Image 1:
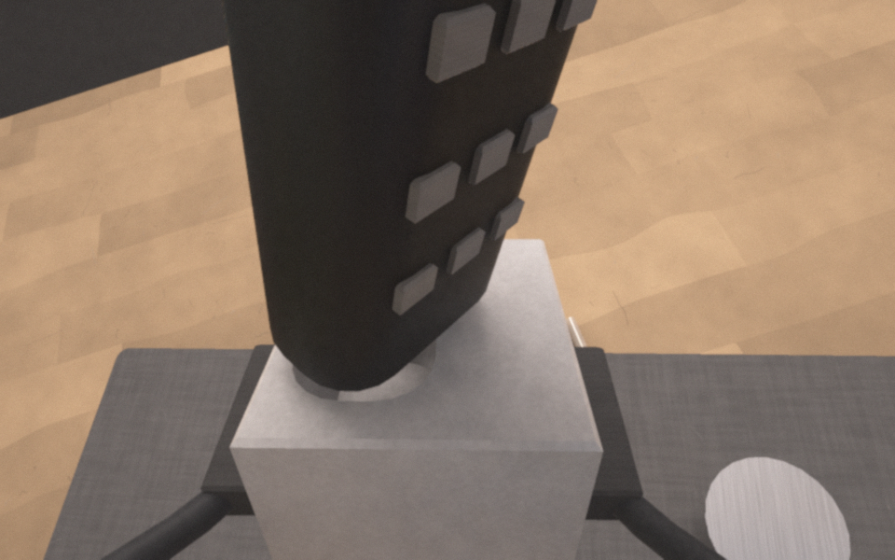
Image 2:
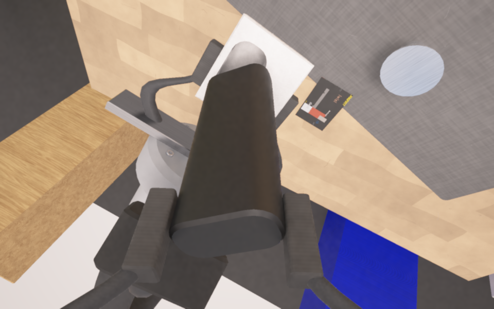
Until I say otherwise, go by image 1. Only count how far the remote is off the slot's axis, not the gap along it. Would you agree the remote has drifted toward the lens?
Yes

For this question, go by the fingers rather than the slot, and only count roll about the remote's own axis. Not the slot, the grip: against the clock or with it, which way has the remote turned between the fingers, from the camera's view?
against

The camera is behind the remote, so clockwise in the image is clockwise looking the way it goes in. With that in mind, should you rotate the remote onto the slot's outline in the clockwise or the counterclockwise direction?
Rotate it in the counterclockwise direction.

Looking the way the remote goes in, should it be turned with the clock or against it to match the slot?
Against it

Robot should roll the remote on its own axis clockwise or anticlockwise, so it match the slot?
anticlockwise

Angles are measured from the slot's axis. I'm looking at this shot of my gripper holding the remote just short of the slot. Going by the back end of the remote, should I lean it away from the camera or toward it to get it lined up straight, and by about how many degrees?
Away from the camera, 14.7°

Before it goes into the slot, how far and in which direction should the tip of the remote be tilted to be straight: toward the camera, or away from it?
14.7° toward the camera

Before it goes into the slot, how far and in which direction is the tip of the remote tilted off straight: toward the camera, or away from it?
14.7° away from the camera

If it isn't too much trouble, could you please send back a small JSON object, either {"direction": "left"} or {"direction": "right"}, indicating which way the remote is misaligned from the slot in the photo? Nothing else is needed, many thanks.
{"direction": "right"}

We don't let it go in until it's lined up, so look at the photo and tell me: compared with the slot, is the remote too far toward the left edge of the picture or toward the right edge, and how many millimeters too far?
Toward the right edge, 2 mm

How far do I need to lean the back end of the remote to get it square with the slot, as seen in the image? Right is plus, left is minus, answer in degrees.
-7.5°

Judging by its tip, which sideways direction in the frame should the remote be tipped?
Right

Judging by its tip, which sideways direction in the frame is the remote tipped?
Left
